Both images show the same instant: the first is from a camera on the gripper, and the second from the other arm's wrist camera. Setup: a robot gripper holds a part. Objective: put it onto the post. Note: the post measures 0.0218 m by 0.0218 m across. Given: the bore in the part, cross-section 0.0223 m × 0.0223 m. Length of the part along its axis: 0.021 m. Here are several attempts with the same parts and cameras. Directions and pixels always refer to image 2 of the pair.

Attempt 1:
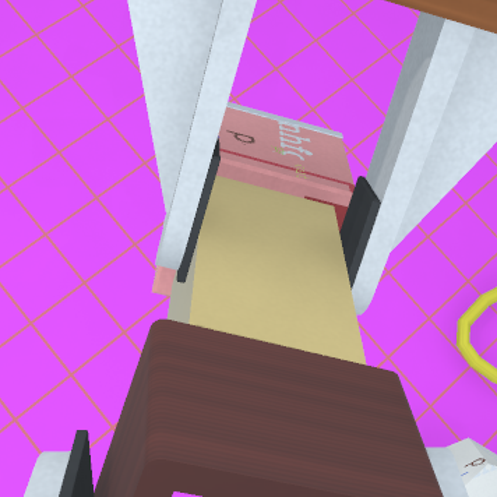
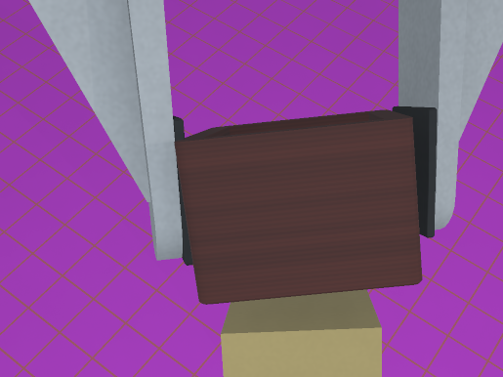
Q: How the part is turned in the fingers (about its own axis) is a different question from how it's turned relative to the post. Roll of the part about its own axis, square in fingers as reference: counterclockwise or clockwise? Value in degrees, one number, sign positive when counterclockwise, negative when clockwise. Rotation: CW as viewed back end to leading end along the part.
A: -19

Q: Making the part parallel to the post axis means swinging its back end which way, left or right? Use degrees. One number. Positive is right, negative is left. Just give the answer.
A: 4

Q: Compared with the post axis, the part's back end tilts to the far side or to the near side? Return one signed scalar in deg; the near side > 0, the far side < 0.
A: 1

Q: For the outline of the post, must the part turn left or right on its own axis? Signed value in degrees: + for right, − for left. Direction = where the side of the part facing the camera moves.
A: 2

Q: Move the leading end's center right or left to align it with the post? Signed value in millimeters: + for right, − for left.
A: -1.8
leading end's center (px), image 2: [311, 263]

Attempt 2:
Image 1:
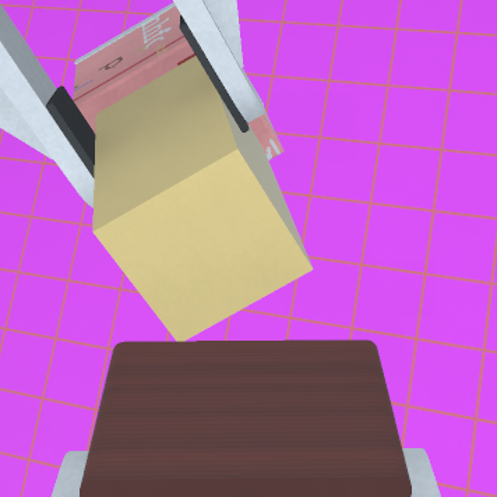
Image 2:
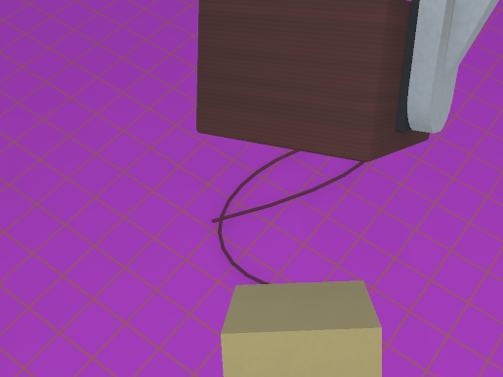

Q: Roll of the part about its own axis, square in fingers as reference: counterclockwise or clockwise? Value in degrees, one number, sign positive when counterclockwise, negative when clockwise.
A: 0

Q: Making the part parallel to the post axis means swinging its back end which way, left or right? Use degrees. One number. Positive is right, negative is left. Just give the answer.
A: -6

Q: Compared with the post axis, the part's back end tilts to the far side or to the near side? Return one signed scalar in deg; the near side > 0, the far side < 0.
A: 6

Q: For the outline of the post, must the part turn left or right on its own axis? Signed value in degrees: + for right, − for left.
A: 29

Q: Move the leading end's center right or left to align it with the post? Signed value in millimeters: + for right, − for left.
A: -3.7
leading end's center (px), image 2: [319, 136]

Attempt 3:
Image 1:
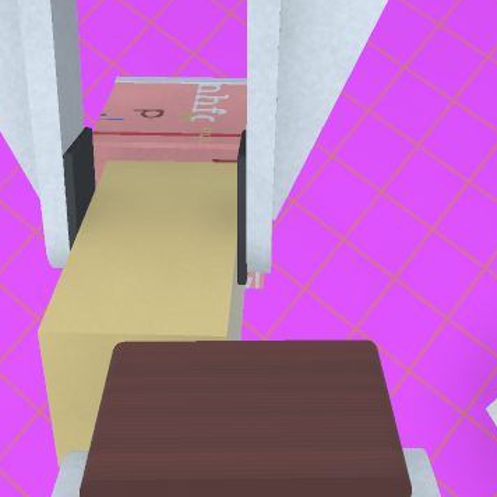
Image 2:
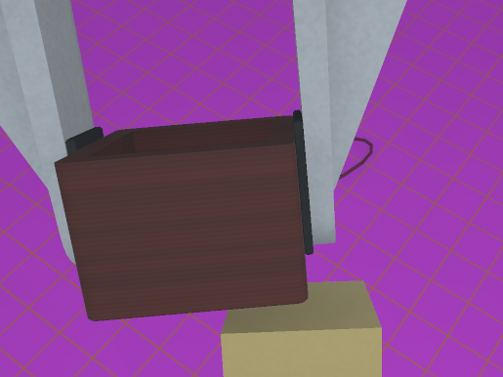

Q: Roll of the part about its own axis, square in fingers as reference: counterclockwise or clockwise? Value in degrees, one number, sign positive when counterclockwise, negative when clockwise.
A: 0

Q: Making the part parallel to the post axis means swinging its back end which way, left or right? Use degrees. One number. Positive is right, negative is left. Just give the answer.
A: 3

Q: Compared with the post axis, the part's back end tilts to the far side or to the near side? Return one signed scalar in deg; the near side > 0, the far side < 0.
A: 5

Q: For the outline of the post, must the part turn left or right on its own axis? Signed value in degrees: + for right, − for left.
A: 0

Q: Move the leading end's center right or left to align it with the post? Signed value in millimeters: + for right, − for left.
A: 13.2
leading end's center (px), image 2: [211, 272]
